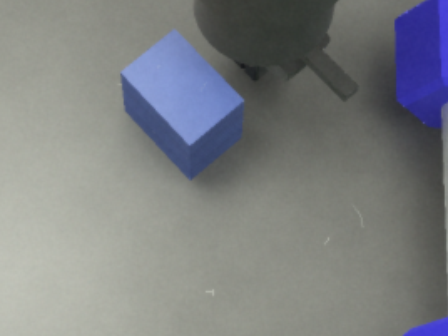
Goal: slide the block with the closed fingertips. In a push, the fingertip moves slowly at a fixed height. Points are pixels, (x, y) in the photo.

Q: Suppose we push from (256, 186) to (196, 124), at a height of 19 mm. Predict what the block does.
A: It slides along with almost no turn.
